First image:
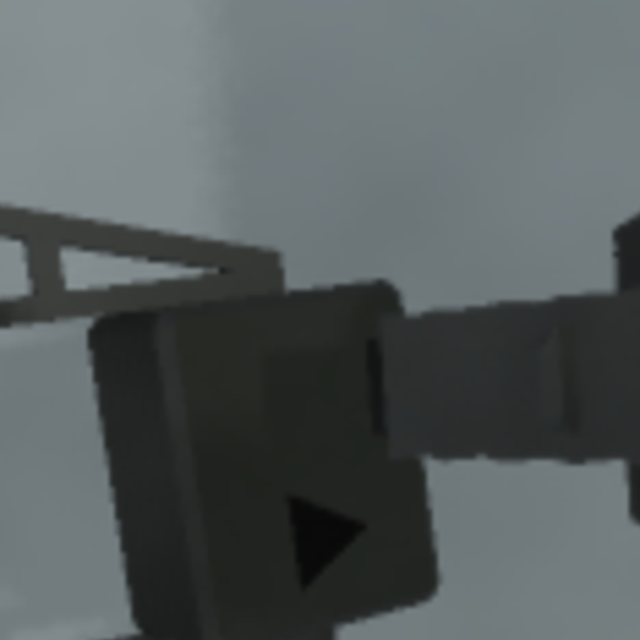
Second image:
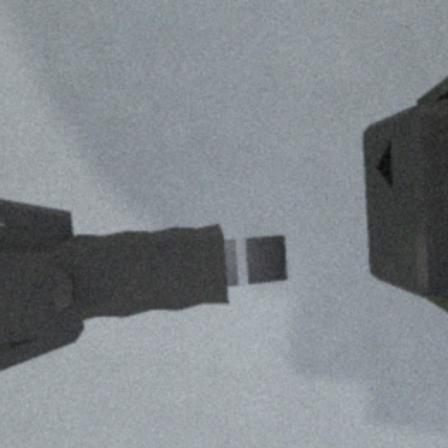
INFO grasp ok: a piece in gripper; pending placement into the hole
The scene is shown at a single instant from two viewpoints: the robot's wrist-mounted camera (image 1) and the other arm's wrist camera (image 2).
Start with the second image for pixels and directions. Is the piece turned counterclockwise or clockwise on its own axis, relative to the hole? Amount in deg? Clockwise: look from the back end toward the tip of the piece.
clockwise, 5°

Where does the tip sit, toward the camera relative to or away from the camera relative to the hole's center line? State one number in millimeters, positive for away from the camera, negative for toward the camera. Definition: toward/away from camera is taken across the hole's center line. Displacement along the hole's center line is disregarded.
-2

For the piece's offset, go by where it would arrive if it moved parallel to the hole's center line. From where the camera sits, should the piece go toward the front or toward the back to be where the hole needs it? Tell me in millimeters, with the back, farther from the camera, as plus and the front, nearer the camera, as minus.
+2 mm

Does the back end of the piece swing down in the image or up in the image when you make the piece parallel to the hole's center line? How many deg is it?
0°
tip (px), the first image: (390,384)
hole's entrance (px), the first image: (319,537)
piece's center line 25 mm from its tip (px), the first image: (603,375)
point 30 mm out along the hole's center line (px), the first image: (525,564)
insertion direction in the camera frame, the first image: [-0.59, -0.03, 0.81]
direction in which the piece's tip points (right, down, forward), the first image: [-0.60, -0.02, 0.80]
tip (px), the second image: (284,255)
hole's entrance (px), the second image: (386,165)
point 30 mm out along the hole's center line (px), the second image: (204,172)
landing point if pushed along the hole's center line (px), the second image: (395,244)
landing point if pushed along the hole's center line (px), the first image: (272,387)

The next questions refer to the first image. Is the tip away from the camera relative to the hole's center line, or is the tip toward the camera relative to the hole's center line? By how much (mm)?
toward, 5 mm
